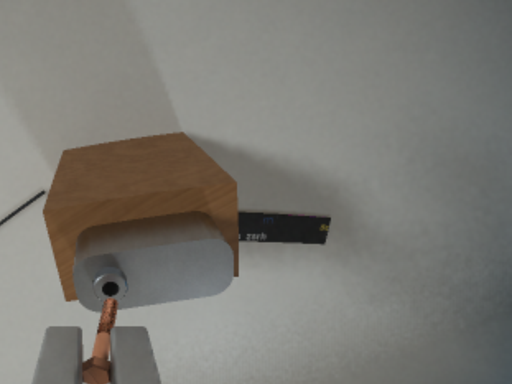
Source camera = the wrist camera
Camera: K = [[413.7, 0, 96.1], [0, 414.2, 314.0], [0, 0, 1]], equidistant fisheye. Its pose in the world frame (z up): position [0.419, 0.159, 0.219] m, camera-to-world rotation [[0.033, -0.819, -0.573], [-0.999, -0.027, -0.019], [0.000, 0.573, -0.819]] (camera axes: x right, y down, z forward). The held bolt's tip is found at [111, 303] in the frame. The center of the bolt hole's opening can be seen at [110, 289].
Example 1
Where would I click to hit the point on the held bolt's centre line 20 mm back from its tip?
[103, 340]
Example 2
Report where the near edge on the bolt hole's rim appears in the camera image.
[110, 281]
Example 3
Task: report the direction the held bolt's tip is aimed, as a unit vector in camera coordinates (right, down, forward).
[0.14, -0.57, 0.81]
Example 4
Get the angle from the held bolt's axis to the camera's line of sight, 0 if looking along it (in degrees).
33.9
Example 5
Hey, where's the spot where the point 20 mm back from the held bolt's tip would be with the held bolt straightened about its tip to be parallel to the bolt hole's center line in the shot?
[112, 341]
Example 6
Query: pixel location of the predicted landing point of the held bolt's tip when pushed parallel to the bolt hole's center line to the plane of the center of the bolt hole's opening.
[110, 292]
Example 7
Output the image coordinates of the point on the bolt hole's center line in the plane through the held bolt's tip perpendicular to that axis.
[111, 299]
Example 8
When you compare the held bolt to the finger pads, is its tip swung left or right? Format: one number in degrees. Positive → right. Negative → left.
8.1
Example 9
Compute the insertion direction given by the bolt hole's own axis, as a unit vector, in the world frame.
[0.00, 0.00, -1.00]
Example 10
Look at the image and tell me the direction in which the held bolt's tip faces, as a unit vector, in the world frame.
[0.00, -0.14, -0.99]
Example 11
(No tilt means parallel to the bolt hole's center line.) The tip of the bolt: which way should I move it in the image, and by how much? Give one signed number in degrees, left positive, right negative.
8.1°
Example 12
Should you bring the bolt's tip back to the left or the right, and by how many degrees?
The left, 8.1°
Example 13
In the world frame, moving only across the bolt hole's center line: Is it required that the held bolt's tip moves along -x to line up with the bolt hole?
No
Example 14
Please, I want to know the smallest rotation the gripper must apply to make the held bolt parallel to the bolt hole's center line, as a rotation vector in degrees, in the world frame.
[8, 0, 0]
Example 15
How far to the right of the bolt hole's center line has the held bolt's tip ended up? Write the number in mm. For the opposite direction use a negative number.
0
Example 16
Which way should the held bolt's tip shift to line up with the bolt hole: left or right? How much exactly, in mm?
0 mm
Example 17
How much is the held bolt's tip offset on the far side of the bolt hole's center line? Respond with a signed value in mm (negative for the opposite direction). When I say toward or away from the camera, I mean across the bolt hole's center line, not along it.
2
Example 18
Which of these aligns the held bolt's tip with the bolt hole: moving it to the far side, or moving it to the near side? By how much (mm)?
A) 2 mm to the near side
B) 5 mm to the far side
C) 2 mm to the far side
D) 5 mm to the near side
A
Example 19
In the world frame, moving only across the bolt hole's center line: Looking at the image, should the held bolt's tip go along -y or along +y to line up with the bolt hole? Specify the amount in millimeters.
0 mm
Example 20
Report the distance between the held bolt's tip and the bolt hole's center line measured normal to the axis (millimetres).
2
